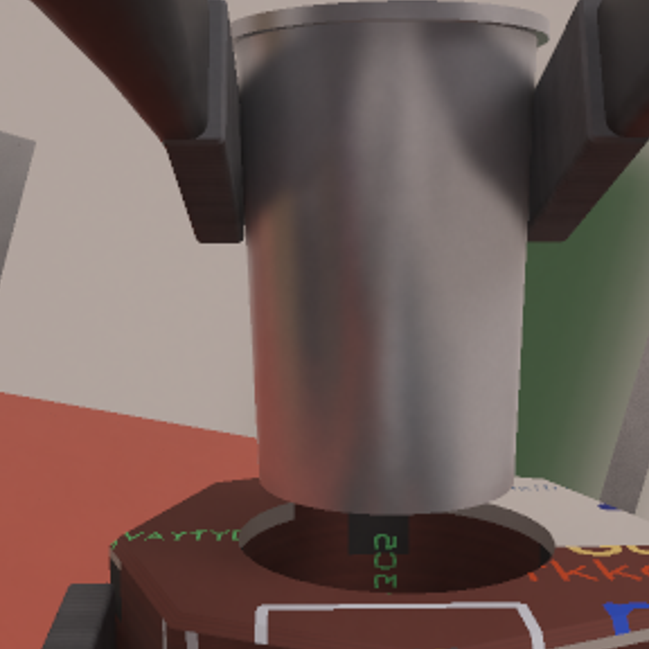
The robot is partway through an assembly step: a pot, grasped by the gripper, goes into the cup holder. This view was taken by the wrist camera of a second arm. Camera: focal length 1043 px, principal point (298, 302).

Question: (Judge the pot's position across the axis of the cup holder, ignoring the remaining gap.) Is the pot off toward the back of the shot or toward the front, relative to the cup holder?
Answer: Toward the front
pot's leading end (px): (385, 476)
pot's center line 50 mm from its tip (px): (384, 107)
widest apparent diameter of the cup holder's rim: 315 px
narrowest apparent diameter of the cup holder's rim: 102 px
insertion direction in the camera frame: [0.01, 1.00, 0.10]
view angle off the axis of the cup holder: 72°
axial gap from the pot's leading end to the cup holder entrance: 9 mm
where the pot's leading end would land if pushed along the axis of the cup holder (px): (385, 539)
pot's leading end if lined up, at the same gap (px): (394, 472)
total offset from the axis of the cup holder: 3 mm
